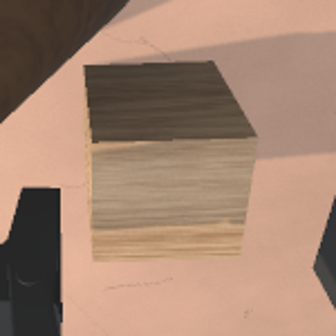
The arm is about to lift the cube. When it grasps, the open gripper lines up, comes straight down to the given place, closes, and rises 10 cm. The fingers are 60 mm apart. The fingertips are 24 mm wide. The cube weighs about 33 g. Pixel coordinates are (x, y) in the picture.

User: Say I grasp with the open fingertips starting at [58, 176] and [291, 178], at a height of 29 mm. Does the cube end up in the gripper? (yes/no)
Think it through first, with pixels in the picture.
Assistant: Way in: clear.
The fingers overlap it by 9 mm from their tips.
Width at the pads: 37 mm
Once gripped, the pads press on it head-on.
Weight: about 33 g
Center of mass: [156, 155], 1 mm horizontally from the middle of where it's gripped
The pads can hold that.
Answer: yes
